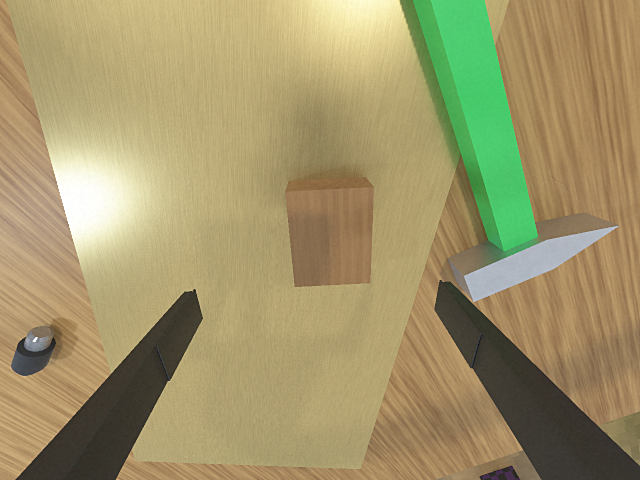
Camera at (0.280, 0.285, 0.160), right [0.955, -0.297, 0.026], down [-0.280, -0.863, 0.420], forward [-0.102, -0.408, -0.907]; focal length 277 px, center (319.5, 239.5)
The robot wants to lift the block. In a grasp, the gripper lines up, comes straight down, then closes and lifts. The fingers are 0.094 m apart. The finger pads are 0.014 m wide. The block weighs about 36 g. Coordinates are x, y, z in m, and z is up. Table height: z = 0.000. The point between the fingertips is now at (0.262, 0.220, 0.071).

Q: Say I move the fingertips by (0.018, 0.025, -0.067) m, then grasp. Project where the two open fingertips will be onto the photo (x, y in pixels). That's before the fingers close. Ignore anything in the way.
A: (251, 187) and (415, 181)

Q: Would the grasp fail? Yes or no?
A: No
